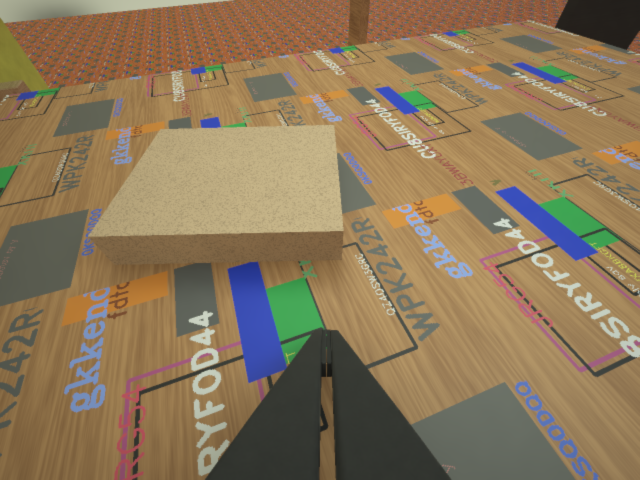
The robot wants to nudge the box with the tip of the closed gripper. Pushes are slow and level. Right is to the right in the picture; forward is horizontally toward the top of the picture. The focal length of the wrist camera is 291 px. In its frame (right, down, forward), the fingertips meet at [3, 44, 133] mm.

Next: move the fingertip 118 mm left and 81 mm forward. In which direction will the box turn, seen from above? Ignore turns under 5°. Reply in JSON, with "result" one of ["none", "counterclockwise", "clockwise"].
{"result": "clockwise"}

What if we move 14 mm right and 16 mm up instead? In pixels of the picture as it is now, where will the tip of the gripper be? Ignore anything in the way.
[359, 318]

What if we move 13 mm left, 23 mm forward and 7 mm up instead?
[299, 285]
